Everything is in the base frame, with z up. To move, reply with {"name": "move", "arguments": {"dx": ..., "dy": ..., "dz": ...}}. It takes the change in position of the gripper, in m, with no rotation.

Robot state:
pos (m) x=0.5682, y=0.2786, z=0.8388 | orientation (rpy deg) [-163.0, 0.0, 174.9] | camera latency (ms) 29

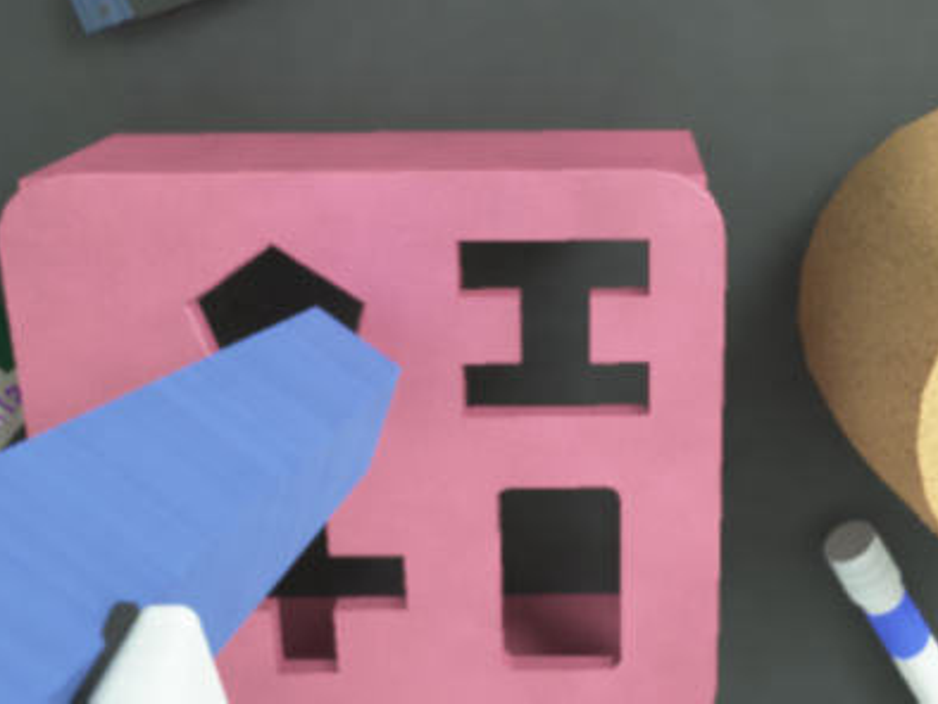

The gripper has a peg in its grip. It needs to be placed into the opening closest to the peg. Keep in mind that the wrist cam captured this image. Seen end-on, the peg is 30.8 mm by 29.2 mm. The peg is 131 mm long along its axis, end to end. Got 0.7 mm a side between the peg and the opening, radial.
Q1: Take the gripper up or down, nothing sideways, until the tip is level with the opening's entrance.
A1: {"name": "move", "arguments": {"dx": 0.0000, "dy": 0.0000, "dz": -0.0088}}
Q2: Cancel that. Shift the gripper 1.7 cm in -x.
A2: {"name": "move", "arguments": {"dx": -0.0170, "dy": 0.0000, "dz": 0.0000}}
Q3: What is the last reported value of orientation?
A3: [-163.0, 0.0, 174.9]
